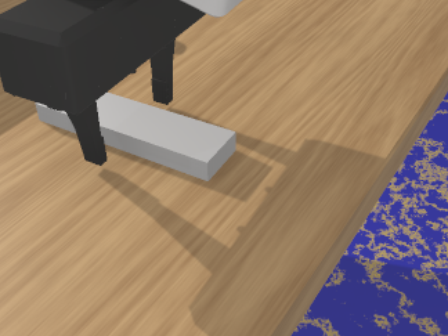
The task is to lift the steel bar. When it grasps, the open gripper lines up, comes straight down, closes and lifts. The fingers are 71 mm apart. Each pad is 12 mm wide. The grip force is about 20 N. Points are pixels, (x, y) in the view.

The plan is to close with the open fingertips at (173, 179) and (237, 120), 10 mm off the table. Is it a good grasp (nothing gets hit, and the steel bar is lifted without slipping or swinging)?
No
